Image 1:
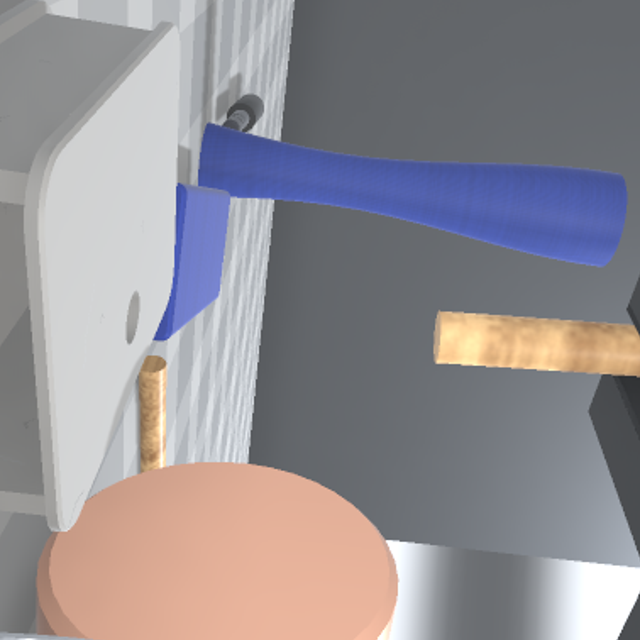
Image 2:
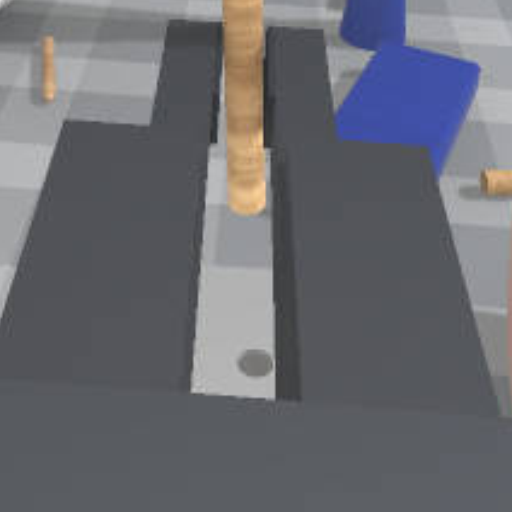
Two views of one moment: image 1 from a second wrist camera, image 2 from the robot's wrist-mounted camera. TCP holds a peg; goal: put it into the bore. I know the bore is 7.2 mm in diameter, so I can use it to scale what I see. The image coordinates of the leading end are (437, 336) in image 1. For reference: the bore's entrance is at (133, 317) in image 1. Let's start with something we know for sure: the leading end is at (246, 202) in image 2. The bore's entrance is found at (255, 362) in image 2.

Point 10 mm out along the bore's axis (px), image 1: (209, 327)
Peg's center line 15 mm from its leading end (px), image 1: (549, 344)
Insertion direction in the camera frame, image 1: [-0.99, -0.13, -0.09]
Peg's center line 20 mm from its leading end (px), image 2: (244, 109)
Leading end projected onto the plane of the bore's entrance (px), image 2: (236, 365)
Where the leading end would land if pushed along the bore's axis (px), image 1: (131, 295)

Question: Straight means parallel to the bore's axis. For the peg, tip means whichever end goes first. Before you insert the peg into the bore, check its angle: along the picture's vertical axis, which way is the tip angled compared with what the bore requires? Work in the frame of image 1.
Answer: Down

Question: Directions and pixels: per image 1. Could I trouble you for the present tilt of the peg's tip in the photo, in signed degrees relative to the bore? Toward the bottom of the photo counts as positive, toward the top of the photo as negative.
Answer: +4°

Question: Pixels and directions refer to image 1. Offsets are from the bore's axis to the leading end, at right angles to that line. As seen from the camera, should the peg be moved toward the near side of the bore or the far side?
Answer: far

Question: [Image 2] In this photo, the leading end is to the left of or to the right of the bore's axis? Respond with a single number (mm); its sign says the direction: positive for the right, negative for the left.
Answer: -3.7

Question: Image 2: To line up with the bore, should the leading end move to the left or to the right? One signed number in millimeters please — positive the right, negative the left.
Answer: 3.7
